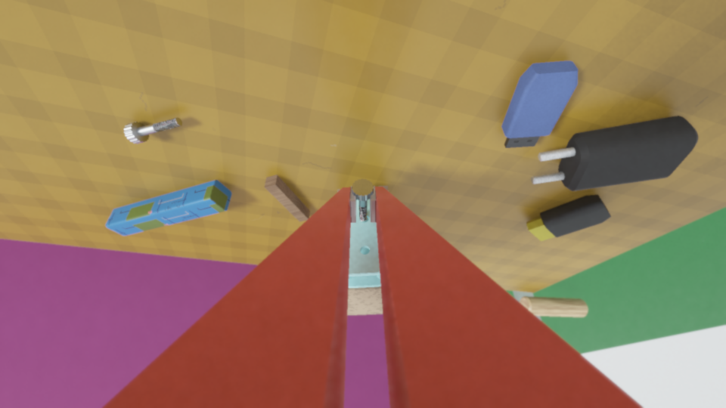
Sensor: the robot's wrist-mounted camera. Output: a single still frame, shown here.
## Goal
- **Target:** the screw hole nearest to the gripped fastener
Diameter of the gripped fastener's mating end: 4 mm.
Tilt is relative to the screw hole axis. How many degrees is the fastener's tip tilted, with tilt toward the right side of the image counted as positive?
-5.1°
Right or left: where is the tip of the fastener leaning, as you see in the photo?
left
